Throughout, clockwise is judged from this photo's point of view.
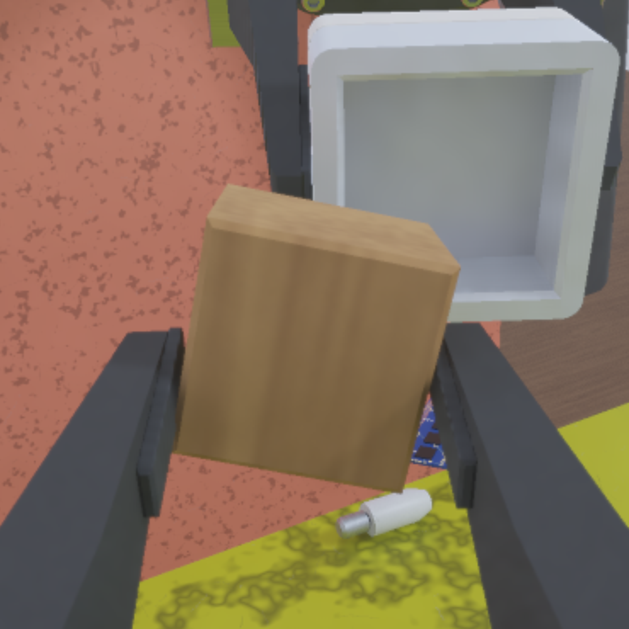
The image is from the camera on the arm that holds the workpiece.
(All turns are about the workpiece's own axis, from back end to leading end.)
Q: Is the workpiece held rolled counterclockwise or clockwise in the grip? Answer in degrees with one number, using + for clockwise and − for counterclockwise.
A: 12.7

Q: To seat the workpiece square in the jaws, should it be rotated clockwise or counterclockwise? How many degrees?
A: 12.7° counterclockwise
